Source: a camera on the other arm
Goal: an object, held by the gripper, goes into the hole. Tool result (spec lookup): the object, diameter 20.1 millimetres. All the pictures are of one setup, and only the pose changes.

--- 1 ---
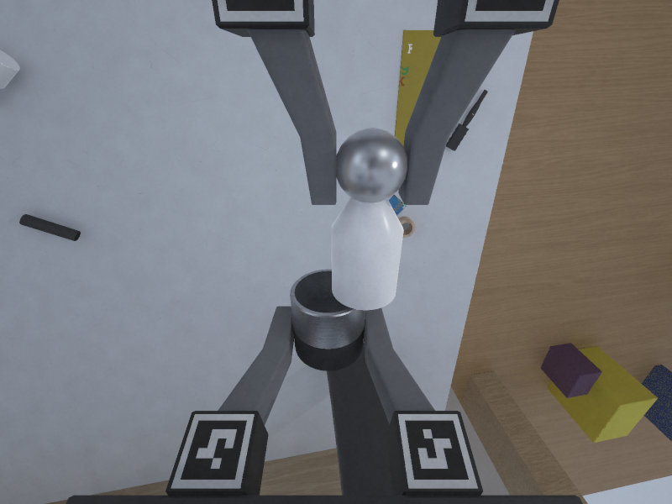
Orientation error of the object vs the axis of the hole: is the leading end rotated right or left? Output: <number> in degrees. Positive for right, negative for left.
0.0

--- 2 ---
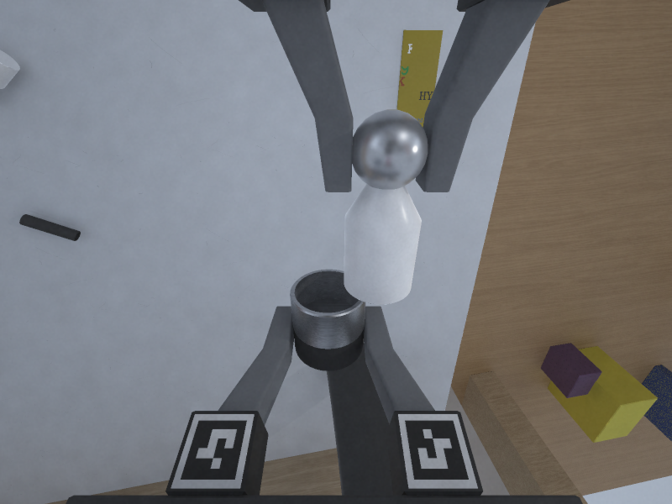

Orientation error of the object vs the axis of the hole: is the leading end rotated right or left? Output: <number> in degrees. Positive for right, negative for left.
0.0

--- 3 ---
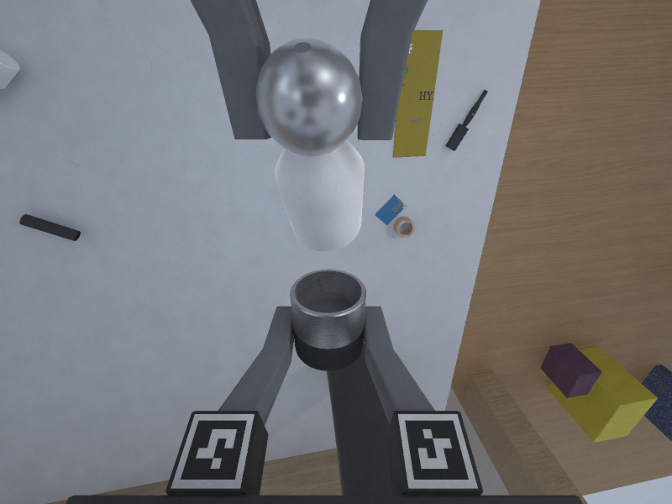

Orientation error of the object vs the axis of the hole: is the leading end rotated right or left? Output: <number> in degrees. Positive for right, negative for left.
3.6

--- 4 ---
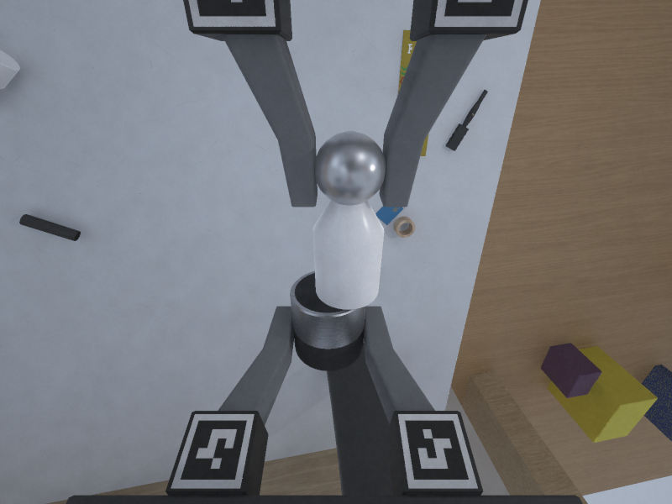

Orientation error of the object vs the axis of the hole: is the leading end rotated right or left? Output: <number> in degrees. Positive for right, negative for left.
0.0

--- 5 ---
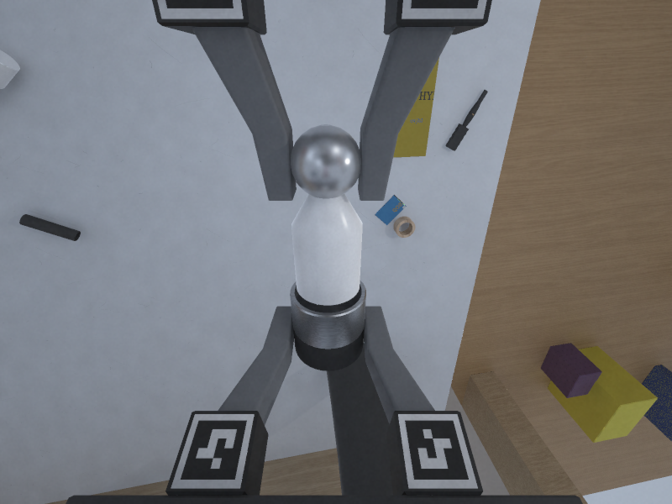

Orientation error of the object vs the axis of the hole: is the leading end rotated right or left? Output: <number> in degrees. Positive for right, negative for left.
0.0

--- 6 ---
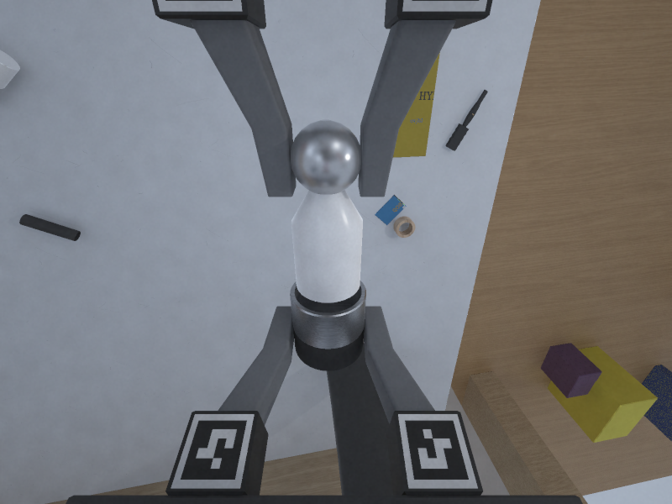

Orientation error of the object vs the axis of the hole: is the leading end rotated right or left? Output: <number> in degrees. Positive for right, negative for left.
0.0
